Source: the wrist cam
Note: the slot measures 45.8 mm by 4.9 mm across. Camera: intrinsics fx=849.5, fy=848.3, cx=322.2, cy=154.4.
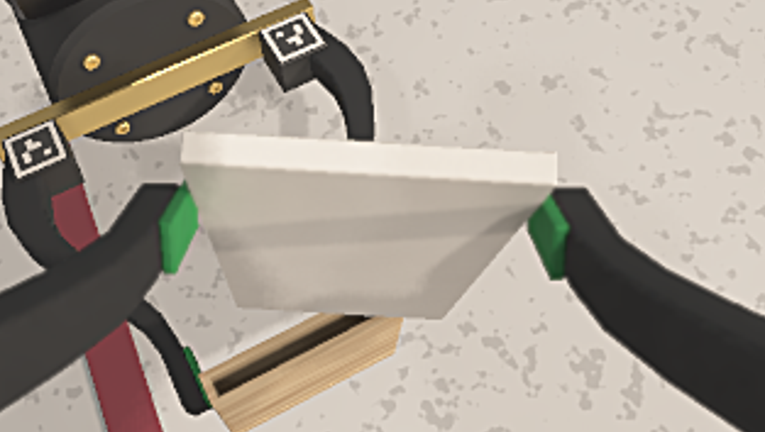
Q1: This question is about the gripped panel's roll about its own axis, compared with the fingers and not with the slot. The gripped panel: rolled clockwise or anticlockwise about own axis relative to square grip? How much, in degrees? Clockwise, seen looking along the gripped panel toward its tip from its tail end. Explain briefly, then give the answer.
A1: Across its tip, its midline runs from (238, 298) to (441, 310)
Square in the fingers, that would run from (237, 302) to (441, 307)
So it's rolled about 2° clockwise
Answer: Clockwise, 2 degrees
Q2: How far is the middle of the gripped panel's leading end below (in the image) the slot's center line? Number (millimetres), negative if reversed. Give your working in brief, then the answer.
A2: Tip at (339, 304), slot at (304, 341)
Gap along the axis ≈ 12.1 mm
Pushed straight in, it lands at (339, 319)
Its miss has a component of 21.5 px toward the top of the picture
Scale that way ≈ 4.24 px/mm
Offset = 21.5 / 4.24 = 5.1 mm
Answer: -5.1
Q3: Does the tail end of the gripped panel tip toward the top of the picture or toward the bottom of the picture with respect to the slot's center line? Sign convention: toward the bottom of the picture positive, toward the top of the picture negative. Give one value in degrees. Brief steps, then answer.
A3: Tip at (339, 304)
50 mm back along its center line: (351, 247)
If it were straight, that would be at (340, 219)
The difference has a component of 27.6 px toward the bottom of the picture
At about 5.58 px/mm, that's 27.6 / 5.58 = 4.9 mm
Its tail end leans asin(4.9 / 50) = 6° that way, so its tip points toward the top of the picture
Answer: 6
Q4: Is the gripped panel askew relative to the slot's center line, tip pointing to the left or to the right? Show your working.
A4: Tip at (339, 304)
50 mm back along its center line: (351, 247)
If it were straight, that would be at (340, 219)
The difference has a component of 9.8 px to the right
At about 5.98 px/mm, that's 9.8 / 5.98 = 1.6 mm
Its tail end leans asin(1.6 / 50) = 2° that way, so its tip points to the left
Answer: Left
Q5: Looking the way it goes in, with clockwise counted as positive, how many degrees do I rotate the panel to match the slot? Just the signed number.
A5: -31
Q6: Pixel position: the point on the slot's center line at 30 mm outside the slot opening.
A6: (299, 303)
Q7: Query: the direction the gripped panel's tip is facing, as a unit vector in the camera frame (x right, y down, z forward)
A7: [-0.02, 0.36, 0.93]
